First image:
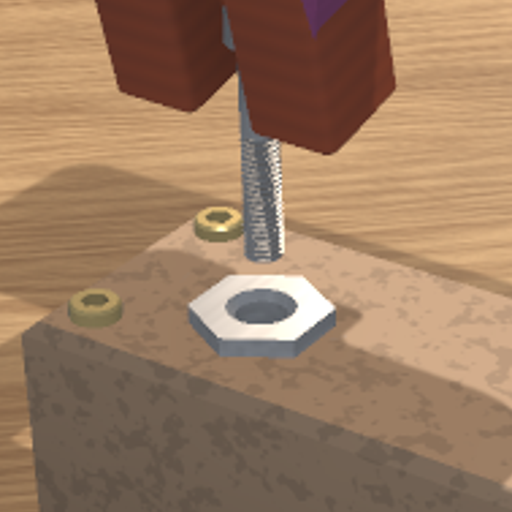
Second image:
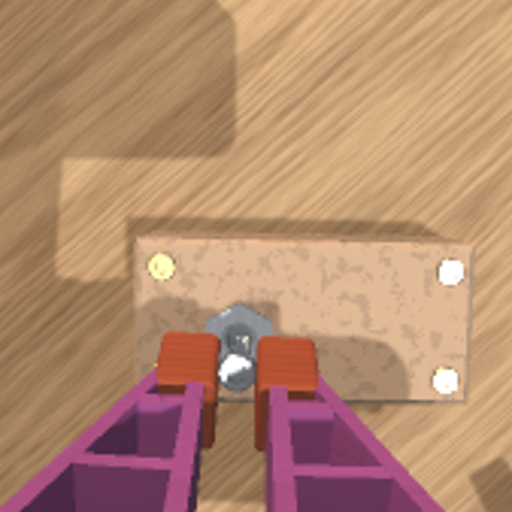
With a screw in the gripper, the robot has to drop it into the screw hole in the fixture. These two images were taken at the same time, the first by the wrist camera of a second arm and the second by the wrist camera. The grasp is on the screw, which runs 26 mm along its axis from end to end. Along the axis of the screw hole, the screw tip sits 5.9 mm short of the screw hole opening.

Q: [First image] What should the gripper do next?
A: It's lined up and straight, so guide it straight in.
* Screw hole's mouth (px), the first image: [261, 306]
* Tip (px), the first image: [263, 254]
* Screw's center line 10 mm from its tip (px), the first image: [261, 161]
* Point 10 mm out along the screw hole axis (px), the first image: [259, 216]
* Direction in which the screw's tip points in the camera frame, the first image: [0.01, 0.81, 0.58]
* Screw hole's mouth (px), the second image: [238, 341]
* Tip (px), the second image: [240, 346]
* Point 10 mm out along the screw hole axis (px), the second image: [238, 350]
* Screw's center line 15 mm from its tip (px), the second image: [238, 361]
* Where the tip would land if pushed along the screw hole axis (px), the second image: [241, 340]
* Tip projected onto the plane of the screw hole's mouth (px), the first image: [265, 307]
